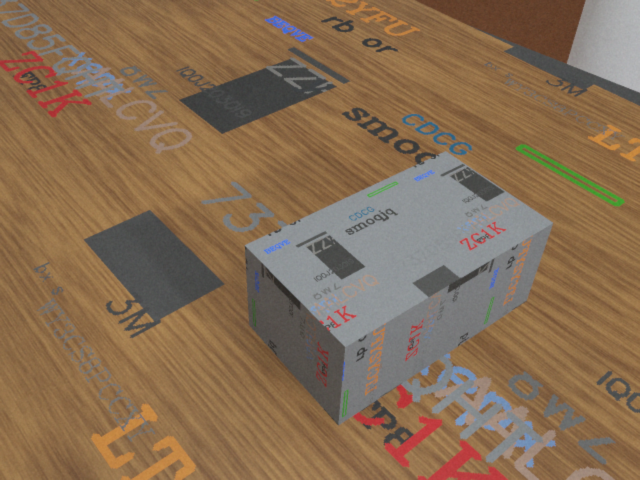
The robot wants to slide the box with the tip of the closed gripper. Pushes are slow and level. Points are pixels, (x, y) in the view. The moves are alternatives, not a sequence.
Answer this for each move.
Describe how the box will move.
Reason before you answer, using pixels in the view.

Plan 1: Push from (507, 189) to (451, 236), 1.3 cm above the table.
Center of mass: (397, 275)
The line of the push goes through the center of mass.
That leaves almost no lever to turn it.
Answer: It slides along with almost no turn.

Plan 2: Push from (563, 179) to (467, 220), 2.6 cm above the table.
Center of mass: (397, 275)
The line of the push goes through the center of mass.
That leaves almost no lever to turn it.
Answer: It slides along with almost no turn.

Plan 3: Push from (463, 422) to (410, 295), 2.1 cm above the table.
Center of mass: (397, 275)
The line of the push goes through the center of mass.
That leaves almost no lever to turn it.
Answer: It slides along with almost no turn.
